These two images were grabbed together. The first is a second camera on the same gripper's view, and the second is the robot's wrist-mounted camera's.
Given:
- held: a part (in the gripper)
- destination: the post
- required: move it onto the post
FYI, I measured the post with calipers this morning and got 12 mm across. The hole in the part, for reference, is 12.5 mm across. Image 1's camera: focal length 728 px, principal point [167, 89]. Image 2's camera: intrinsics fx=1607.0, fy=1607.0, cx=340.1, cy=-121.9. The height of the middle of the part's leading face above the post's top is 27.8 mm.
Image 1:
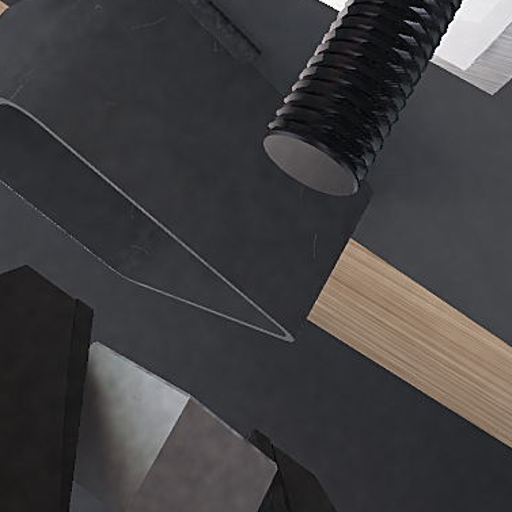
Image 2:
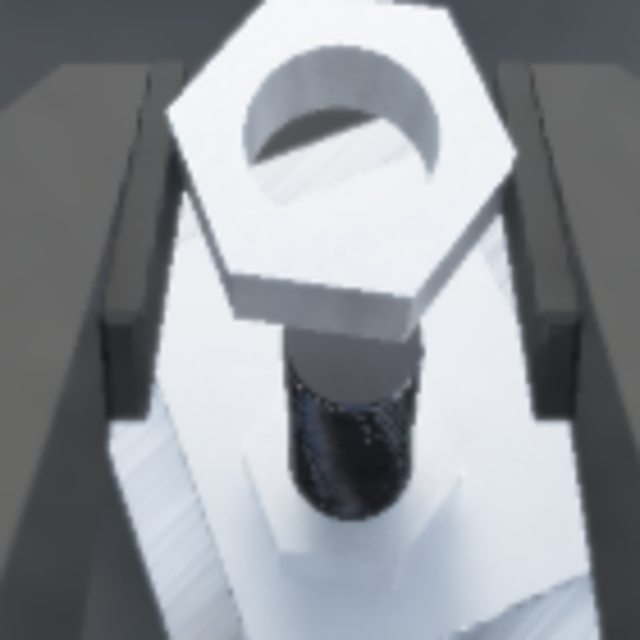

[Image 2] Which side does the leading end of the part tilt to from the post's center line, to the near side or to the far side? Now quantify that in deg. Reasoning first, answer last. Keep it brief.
If it were straight, the part would be seen about 25° from end-on
It's seen about 21° from end-on
Its tail end leans 25 - 21 = 4° to the near side, so its leading end points to the far side
=> far side, 4 degrees

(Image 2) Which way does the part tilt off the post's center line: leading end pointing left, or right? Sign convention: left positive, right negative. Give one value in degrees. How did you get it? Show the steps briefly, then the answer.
Leading end at [338, 192]
10 mm back along its center line: [341, 135]
If it were straight, that would be at [338, 123]
The difference has a component of 3.7 px right
At about 15.87 px/mm, that's 3.7 / 15.87 = 0.2 mm
Its tail end leans asin(0.2 / 10) = 1° that way, so its leading end points left
=> 1
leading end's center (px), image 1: [178, 405]
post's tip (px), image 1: [307, 166]
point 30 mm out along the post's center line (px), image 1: [156, 421]
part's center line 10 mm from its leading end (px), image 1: [120, 508]
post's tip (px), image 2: [353, 339]
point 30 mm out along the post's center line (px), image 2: [355, 178]
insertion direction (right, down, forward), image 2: [0.00, 0.59, 0.81]
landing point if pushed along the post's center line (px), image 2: [338, 339]
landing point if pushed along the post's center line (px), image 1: [315, 172]

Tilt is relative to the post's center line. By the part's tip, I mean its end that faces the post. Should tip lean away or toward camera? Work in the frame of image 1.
toward

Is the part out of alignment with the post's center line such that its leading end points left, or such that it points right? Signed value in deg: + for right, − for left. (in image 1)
-1
